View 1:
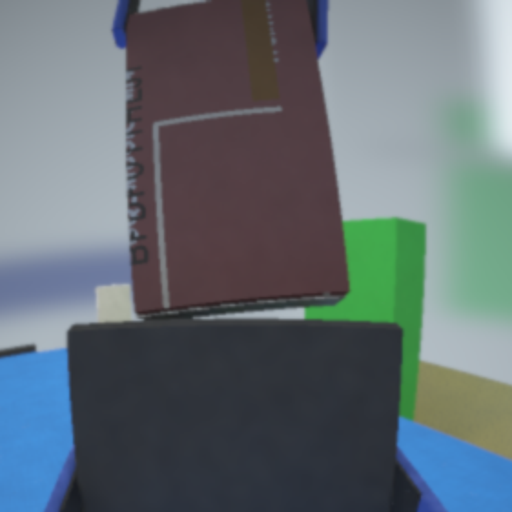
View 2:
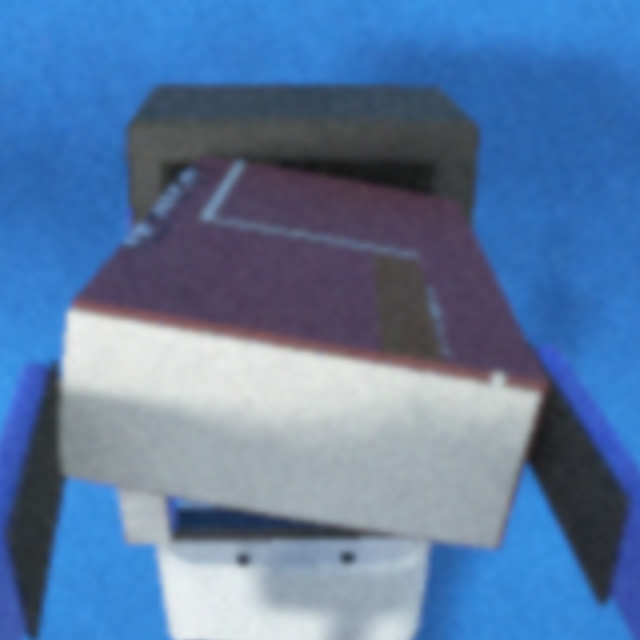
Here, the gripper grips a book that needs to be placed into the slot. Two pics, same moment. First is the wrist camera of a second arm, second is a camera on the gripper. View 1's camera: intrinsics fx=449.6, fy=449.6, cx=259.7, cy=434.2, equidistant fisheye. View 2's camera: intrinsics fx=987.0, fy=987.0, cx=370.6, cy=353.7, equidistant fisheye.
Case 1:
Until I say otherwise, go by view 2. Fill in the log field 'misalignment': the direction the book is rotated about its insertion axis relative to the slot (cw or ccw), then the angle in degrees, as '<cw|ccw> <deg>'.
cw 9
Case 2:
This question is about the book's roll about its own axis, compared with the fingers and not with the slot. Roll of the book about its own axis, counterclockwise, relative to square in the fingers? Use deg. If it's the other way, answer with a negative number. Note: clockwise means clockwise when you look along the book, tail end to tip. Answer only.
-10
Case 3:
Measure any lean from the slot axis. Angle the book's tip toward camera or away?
toward
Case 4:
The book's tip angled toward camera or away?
away
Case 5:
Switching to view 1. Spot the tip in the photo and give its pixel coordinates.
[243, 309]
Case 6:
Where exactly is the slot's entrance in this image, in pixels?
[228, 321]
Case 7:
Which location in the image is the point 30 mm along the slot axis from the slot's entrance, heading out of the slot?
[229, 215]
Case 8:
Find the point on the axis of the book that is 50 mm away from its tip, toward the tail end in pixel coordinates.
[229, 145]
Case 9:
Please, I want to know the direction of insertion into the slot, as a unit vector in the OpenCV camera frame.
[0.00, 0.97, 0.23]
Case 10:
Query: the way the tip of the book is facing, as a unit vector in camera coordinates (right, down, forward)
[0.09, 0.98, 0.17]
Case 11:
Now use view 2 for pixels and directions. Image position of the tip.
[320, 228]
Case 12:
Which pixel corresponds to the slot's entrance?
[300, 221]
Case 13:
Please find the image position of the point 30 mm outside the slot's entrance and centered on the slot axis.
[306, 267]
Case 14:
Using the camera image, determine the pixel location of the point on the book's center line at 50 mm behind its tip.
[311, 298]
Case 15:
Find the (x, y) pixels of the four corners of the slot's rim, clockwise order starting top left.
[165, 164], [436, 164], [430, 276], [169, 278]
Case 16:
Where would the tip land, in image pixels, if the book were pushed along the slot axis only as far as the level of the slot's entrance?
[319, 223]
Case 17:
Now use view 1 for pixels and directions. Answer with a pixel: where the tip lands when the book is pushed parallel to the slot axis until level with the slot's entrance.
[243, 320]
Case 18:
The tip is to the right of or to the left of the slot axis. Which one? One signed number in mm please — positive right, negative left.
4
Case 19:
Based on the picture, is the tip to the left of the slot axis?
no
